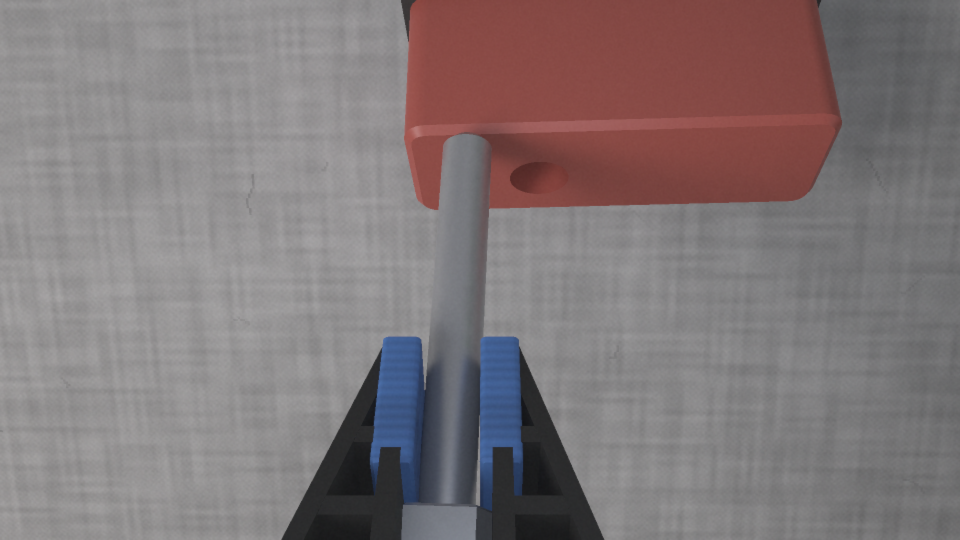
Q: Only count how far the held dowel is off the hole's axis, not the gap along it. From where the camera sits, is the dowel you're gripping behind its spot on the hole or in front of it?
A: In front
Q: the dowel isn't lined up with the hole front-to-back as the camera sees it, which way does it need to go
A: back, away from the camera
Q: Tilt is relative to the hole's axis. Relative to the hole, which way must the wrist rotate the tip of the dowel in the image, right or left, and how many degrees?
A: Left, 2 degrees
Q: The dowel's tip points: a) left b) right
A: b
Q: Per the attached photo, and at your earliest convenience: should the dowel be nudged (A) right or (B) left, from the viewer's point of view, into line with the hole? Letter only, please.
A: A
